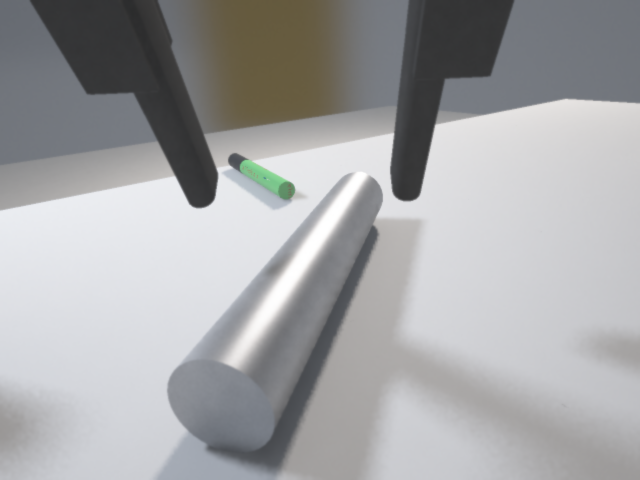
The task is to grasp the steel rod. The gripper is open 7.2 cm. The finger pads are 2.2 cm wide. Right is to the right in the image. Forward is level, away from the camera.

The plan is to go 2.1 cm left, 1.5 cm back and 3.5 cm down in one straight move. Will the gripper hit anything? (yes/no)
no
